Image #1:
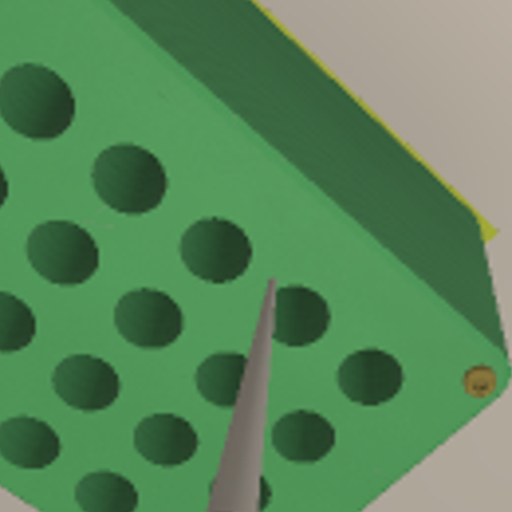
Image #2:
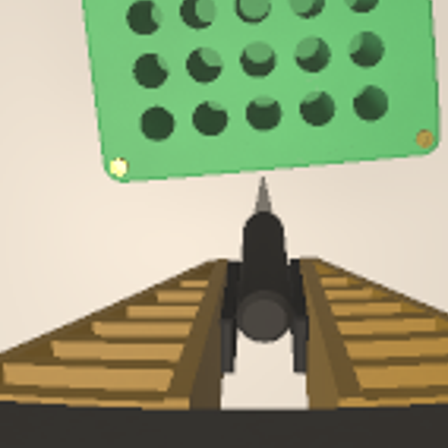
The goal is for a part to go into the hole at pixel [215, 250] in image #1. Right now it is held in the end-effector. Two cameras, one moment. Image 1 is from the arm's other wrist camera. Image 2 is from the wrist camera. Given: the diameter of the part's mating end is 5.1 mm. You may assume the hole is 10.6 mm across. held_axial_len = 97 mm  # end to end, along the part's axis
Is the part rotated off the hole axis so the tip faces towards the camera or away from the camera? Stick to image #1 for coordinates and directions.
towards
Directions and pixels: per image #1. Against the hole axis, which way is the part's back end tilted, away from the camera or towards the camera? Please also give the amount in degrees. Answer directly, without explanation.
2 degrees away
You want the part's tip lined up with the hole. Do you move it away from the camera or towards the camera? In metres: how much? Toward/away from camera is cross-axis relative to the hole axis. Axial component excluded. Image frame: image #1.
0.010 m away
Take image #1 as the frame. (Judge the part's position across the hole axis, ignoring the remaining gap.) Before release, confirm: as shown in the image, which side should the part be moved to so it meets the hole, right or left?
Left
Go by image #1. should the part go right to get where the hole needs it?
no
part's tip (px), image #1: (272, 280)
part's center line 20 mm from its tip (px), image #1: (258, 365)
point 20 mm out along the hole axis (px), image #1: (202, 316)
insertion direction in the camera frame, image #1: [-0.03, -0.58, 0.81]
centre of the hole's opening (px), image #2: (263, 113)
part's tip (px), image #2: (262, 178)
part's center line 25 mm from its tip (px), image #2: (263, 200)
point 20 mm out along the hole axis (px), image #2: (263, 125)
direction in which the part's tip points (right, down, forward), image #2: [0.13, -0.14, 0.98]
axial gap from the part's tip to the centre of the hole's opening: 0.026 m
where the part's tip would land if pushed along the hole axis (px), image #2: (263, 157)
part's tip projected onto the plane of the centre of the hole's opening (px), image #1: (281, 197)
